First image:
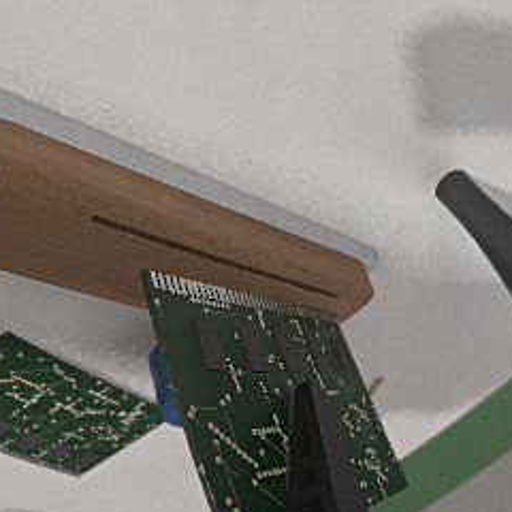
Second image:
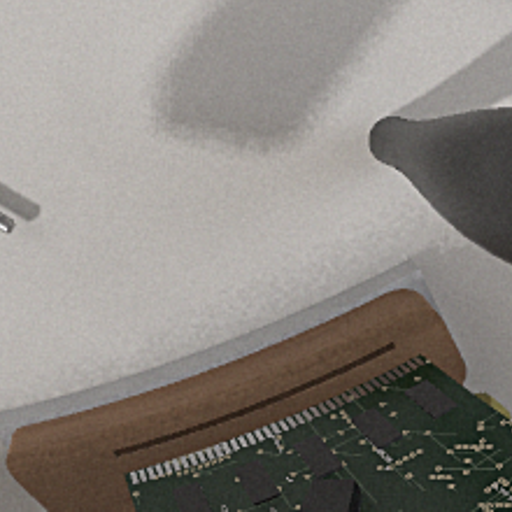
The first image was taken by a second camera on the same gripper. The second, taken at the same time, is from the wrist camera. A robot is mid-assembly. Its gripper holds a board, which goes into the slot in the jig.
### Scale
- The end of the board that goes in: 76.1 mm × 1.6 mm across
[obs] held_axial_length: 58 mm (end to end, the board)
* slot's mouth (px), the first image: (233, 265)
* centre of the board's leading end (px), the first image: (257, 296)
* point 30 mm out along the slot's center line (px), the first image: (258, 372)
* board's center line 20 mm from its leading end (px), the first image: (284, 370)
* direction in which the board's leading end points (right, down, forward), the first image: [-0.36, -0.81, 0.46]
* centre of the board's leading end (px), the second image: (280, 422)
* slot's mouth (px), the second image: (251, 409)
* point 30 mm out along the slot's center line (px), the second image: (276, 498)
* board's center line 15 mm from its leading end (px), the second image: (309, 462)
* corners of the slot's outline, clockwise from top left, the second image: (116, 450), (388, 344), (392, 350), (121, 456)
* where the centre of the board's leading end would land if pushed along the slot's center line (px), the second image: (273, 401)
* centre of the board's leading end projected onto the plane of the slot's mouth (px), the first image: (250, 271)

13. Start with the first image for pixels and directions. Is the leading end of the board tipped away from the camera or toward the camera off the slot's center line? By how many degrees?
toward, 11°

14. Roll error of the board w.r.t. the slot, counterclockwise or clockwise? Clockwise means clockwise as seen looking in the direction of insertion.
clockwise

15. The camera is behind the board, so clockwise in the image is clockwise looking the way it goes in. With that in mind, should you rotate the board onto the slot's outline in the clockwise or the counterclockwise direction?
Rotate it in the counterclockwise direction.

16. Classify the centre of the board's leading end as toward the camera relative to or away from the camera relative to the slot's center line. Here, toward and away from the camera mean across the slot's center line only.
away

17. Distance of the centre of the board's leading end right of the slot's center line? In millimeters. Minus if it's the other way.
4

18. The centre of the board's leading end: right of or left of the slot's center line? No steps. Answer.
right

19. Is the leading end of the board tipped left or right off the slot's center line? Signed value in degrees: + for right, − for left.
-5
